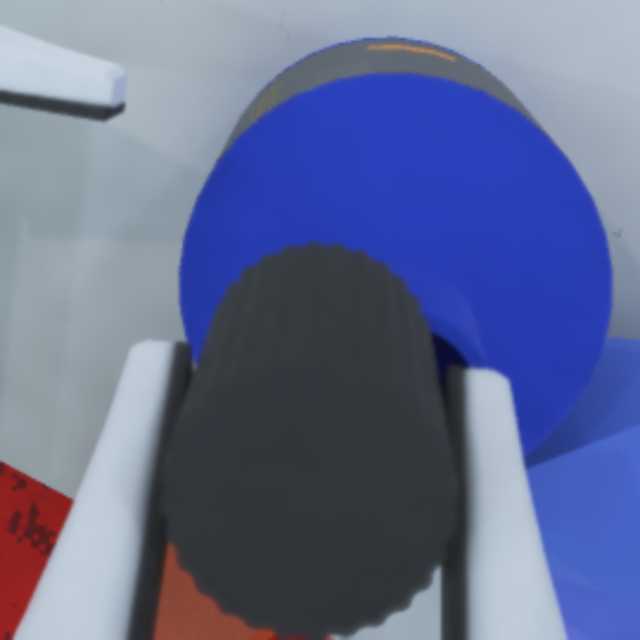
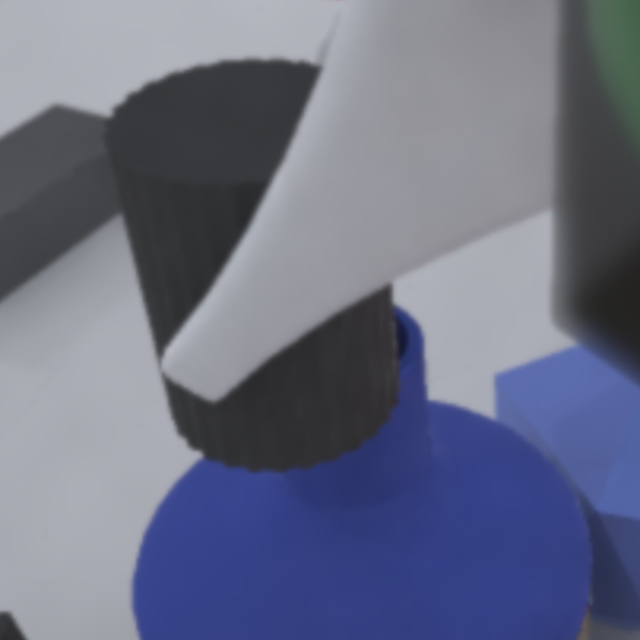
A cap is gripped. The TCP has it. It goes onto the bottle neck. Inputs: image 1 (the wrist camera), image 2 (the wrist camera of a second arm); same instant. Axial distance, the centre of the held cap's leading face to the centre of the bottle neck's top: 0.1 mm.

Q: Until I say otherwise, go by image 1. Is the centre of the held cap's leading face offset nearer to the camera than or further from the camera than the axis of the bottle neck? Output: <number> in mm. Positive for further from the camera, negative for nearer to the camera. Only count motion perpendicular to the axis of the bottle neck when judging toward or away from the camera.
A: -5
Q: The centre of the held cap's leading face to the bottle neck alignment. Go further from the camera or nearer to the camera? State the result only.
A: further
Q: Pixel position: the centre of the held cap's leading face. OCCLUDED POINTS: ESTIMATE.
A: [319, 350]
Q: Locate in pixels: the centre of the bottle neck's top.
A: [404, 395]
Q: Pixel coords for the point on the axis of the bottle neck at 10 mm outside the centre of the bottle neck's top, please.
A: [408, 437]
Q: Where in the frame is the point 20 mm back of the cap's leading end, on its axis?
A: [313, 435]
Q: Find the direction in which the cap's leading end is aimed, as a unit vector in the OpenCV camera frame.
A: [0.06, -0.13, 0.99]
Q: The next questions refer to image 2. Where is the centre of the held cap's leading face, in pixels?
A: [287, 394]
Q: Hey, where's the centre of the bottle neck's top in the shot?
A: [340, 341]
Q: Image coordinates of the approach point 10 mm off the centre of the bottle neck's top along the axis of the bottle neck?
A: [330, 265]
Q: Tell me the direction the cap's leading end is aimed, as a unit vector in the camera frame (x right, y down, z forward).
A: [0.00, 0.77, 0.63]
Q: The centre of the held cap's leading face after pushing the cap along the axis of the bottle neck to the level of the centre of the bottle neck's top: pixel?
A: [287, 395]
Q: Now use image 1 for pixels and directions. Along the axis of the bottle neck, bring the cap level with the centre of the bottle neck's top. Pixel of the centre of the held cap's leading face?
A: [319, 349]
